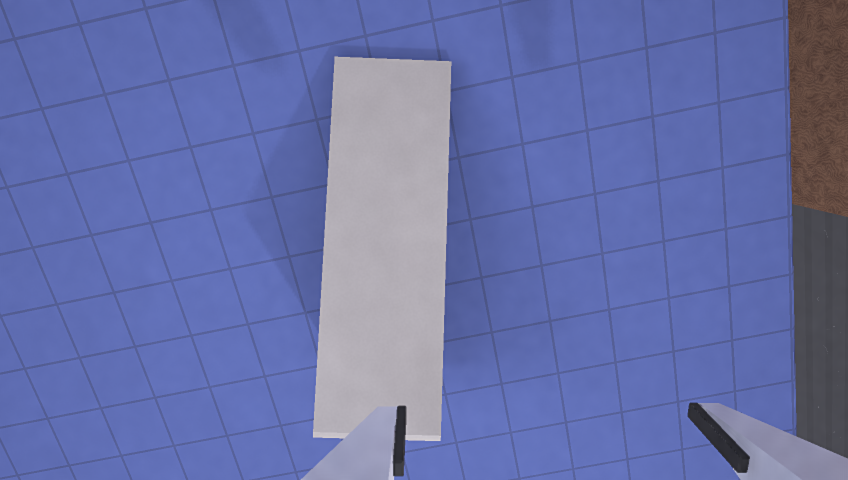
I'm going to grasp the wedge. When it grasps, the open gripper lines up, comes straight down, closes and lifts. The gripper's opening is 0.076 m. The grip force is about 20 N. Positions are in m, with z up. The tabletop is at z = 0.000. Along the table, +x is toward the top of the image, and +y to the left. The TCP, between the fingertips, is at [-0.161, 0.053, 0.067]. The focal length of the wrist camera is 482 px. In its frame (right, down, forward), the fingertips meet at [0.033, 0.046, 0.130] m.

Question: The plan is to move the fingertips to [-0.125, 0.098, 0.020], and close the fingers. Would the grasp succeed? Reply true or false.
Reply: true

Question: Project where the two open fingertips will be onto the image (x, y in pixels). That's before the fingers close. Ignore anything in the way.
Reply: [280, 239] and [500, 237]

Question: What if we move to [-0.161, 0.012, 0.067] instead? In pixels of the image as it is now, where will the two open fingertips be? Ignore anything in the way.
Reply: [556, 411] and [836, 408]

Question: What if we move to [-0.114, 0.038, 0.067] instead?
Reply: [466, 242] and [774, 239]
